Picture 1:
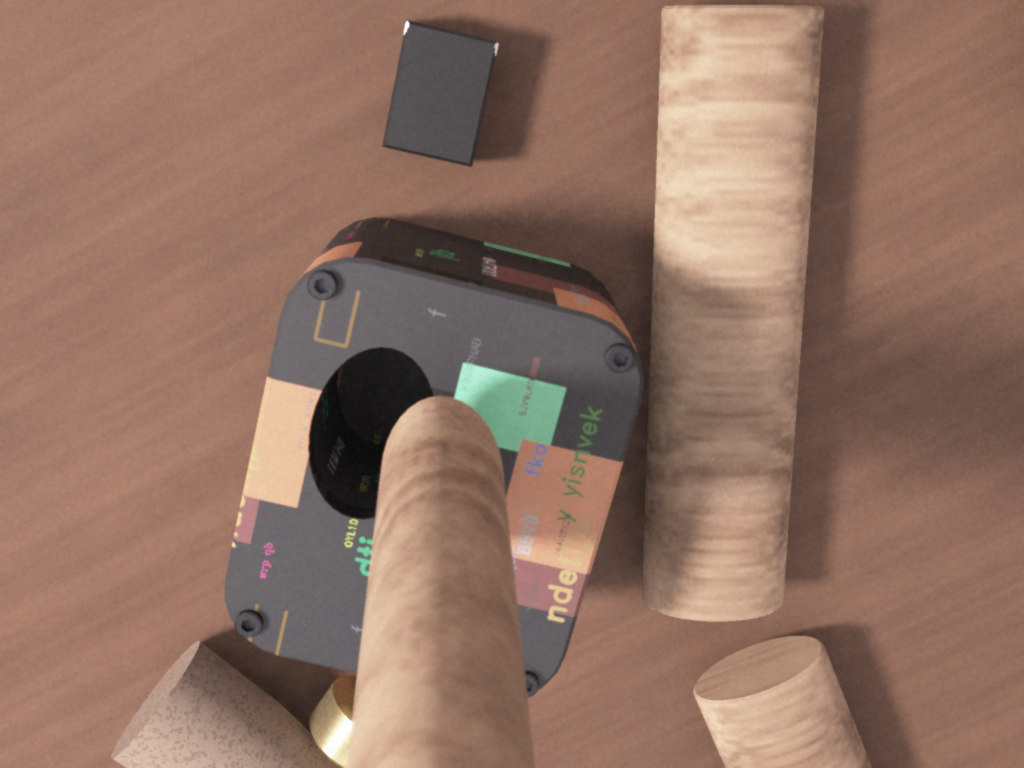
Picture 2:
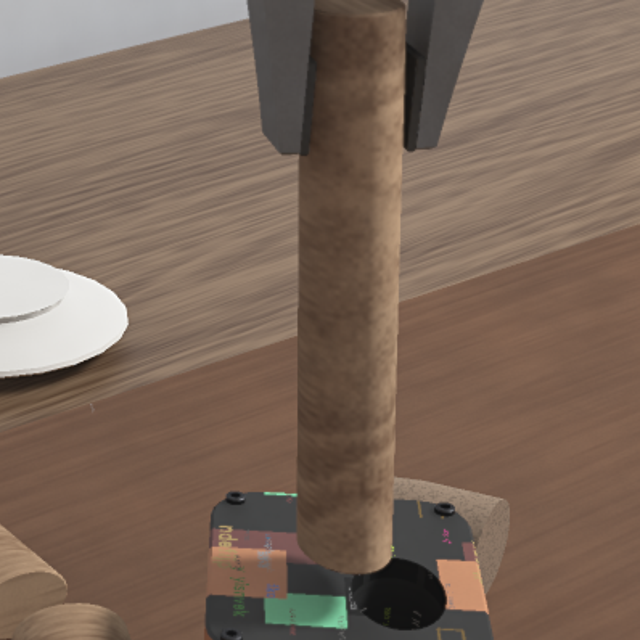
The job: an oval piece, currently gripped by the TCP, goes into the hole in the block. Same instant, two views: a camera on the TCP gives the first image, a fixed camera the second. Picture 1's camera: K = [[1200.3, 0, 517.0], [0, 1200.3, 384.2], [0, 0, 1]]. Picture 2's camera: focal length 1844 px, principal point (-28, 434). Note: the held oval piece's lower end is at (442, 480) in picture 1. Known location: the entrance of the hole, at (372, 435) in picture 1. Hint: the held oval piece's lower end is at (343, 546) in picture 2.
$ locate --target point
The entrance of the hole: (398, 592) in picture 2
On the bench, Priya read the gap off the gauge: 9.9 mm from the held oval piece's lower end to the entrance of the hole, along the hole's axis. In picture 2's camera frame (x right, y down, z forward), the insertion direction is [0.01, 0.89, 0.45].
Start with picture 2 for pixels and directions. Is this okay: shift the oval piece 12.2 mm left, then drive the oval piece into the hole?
No. That move goes the wrong way. Tilt the oval piece's rear end 4 deg right and 4 deg to the near side, pivoting on its tip. Turn it 15 deg clockwise, as seen from its rear end. Move the oval piece 12.2 mm right. Then push it straight in.

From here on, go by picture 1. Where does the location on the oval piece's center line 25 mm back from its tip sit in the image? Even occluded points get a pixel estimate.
(442, 561)

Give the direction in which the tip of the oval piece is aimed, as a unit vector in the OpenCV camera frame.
[-0.06, -0.36, 0.93]

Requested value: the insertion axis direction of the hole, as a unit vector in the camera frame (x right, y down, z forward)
[-0.02, -0.27, 0.96]

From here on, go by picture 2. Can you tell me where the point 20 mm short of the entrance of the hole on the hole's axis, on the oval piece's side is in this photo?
(407, 510)

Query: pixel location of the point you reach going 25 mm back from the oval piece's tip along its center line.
(345, 436)

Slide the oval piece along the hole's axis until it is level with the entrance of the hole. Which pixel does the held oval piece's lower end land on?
(339, 586)

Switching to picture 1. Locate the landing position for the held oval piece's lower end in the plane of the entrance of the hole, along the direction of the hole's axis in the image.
(445, 458)

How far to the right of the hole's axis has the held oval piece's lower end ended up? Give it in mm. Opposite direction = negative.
12.1

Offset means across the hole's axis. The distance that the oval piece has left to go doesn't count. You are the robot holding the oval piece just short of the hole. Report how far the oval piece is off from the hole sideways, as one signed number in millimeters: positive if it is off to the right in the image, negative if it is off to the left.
+12.1 mm
